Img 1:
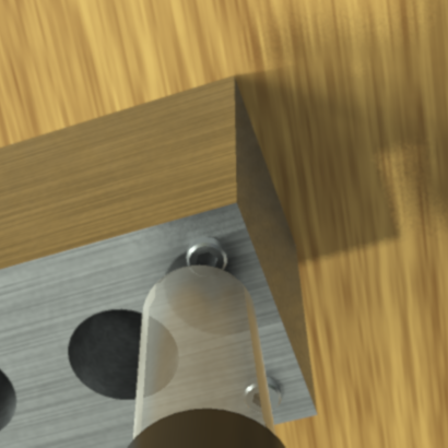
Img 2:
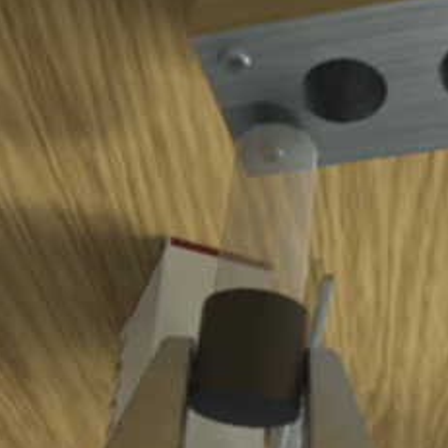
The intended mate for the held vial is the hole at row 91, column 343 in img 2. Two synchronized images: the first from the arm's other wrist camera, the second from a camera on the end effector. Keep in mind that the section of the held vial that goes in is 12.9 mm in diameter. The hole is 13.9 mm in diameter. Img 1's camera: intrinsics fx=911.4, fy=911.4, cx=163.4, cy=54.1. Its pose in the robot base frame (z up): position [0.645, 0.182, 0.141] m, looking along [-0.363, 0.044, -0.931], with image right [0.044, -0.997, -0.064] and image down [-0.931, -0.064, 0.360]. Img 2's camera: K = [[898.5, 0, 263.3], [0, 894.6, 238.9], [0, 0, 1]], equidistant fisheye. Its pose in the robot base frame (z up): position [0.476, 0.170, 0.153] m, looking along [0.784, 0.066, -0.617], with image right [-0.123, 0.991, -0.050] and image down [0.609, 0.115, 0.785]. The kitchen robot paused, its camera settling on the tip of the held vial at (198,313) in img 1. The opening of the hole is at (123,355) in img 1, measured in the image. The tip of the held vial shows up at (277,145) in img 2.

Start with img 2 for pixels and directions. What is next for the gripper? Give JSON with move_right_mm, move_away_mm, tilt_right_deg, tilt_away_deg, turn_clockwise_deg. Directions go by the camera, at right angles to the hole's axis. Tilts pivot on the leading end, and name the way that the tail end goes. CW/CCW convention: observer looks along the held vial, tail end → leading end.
{"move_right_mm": 10.3, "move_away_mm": -8.6, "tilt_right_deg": 4, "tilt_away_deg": -8, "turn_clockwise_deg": 0}
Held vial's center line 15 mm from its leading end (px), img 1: (202,388)
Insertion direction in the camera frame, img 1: [0.06, -0.36, 0.93]
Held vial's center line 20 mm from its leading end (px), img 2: (263,253)
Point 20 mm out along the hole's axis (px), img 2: (344,187)
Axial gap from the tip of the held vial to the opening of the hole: 4 mm
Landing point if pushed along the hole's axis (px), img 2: (278,129)
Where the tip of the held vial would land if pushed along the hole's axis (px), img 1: (199,293)

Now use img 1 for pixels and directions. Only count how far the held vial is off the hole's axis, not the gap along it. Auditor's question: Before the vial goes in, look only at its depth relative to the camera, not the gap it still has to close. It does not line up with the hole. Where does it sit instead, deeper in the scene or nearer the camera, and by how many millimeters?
Nearer the camera, 10 mm

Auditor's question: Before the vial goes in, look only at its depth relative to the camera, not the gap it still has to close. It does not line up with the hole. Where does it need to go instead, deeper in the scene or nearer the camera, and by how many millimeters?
Deeper in the scene, 10 mm
